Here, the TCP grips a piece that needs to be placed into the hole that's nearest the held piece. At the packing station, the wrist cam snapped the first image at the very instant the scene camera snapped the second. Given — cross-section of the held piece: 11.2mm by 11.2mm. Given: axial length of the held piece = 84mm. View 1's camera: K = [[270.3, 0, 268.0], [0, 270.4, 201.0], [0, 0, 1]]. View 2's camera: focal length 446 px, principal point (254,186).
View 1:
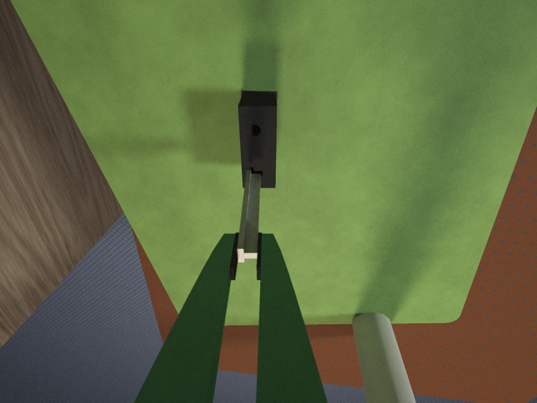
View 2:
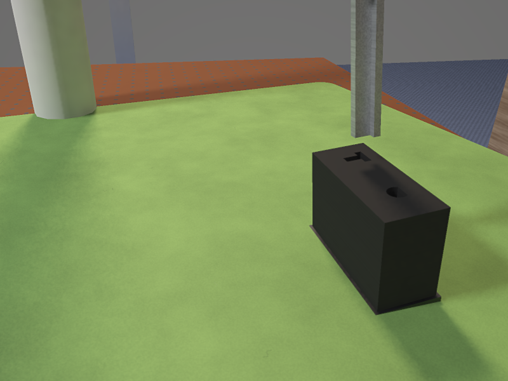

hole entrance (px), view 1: (256,173)
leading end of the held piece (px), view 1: (253,176)
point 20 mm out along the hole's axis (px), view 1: (255,184)
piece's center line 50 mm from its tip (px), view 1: (250,216)
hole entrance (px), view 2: (355,157)
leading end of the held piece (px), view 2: (363,134)
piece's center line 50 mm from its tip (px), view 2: (365,23)
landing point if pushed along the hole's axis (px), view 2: (362,160)
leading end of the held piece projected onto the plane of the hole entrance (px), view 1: (254,168)
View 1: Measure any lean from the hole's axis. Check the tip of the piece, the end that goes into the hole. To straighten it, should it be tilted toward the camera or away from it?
Away from it
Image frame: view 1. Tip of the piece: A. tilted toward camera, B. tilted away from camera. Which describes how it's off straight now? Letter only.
A
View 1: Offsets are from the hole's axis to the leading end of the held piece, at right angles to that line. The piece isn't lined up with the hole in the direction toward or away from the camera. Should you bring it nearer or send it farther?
Farther
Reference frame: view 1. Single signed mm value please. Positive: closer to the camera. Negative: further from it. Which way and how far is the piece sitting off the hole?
4.2
